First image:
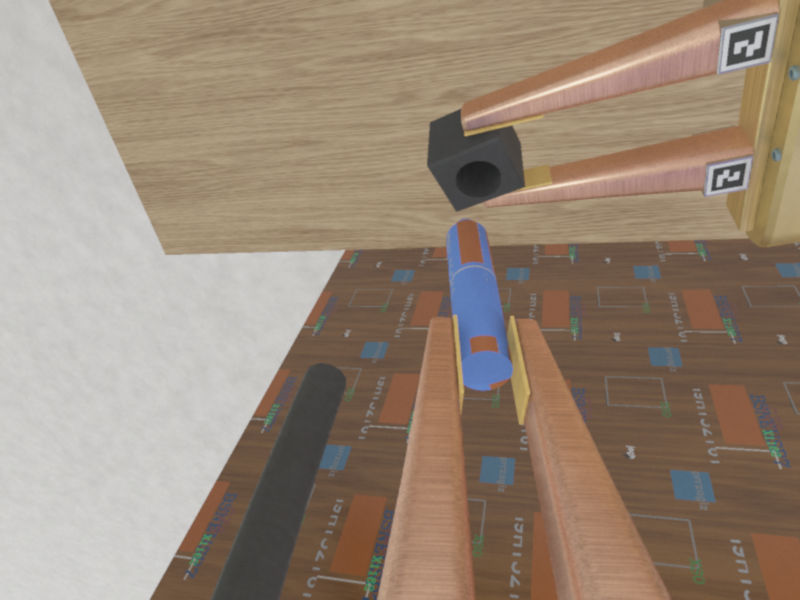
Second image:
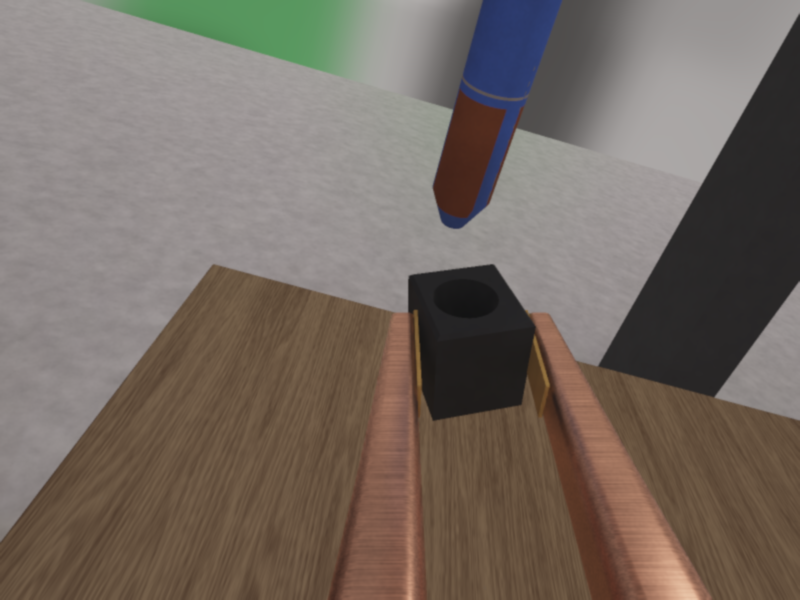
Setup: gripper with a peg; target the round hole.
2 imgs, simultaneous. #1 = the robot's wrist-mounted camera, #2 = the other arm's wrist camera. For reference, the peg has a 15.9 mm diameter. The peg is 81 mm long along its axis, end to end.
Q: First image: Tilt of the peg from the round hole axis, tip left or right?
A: Left

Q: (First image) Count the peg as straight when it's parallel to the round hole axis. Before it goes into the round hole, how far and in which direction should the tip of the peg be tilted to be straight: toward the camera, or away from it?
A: 12° toward the camera

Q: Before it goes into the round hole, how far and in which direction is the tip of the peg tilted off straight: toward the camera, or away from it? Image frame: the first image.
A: 12° away from the camera

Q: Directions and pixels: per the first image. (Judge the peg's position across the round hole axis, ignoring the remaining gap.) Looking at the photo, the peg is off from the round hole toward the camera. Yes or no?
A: No

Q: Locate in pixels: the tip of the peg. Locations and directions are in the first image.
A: (465, 225)

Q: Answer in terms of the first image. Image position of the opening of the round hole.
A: (478, 179)

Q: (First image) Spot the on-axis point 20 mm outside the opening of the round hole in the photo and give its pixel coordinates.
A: (479, 212)

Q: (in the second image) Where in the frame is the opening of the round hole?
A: (465, 297)

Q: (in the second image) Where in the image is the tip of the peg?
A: (452, 221)

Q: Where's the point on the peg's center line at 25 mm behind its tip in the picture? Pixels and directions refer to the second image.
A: (478, 140)

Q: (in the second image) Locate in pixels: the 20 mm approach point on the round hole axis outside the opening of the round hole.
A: (470, 237)

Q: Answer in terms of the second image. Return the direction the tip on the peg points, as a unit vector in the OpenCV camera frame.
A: [-0.19, 0.72, 0.67]

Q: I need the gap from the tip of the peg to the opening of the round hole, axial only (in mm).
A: 21.4 mm

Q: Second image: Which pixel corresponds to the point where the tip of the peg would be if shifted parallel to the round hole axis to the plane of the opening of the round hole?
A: (448, 284)

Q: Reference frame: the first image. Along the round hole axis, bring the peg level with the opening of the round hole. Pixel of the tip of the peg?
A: (465, 190)
